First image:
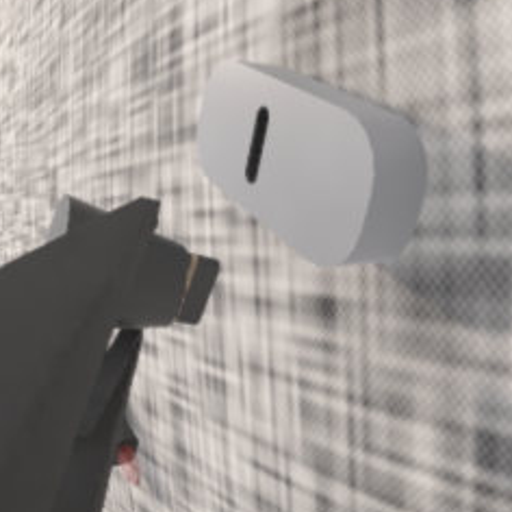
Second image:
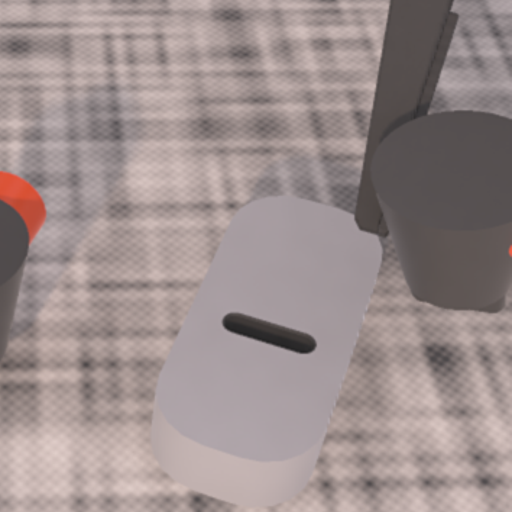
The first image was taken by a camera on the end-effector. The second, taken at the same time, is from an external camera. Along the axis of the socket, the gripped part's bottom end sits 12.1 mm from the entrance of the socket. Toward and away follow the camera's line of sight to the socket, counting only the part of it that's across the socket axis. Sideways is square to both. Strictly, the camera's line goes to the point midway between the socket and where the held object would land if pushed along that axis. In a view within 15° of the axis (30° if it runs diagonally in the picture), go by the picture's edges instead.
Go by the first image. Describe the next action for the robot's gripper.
Tilt the gripped part's back end 15° toward the bottom of the picture and 5° toward the viewer, pivoting on its leading end. Move the gripped part 32.1 mm toward the top of the picture and 3.3 mm toward the viewer. Then slide it straight in.
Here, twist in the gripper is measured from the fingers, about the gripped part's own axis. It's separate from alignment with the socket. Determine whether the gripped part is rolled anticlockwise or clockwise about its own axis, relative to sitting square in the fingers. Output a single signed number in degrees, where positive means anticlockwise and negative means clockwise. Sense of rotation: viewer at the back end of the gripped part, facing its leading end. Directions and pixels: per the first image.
1
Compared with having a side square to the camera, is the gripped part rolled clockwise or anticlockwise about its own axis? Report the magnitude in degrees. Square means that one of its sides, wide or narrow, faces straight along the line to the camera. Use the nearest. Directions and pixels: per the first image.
25° clockwise
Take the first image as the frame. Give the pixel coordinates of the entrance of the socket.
(256, 145)
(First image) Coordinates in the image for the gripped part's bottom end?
(207, 293)
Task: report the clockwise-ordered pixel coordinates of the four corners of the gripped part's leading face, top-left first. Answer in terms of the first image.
(217, 258), (221, 265), (198, 326), (194, 318)
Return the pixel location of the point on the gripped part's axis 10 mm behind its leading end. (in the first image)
(165, 284)
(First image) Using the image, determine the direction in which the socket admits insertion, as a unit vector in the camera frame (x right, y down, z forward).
[0.78, -0.06, 0.62]
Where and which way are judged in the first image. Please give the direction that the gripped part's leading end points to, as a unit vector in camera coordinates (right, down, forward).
[0.81, 0.21, 0.54]
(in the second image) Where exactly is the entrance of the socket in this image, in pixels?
(268, 332)
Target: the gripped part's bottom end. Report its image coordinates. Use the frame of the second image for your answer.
(457, 299)
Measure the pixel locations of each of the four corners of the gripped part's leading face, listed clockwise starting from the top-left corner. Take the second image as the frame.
(416, 285), (504, 299), (500, 314), (412, 300)
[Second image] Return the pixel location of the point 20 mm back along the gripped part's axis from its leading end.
(459, 229)
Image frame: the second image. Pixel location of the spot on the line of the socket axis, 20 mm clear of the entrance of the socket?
(285, 258)
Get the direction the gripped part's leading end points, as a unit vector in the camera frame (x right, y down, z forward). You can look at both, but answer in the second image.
[0.24, 0.57, 0.79]
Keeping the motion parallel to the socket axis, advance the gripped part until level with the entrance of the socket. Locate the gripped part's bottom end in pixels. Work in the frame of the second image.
(441, 343)
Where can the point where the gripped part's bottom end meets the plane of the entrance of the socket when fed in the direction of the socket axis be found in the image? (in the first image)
(254, 288)
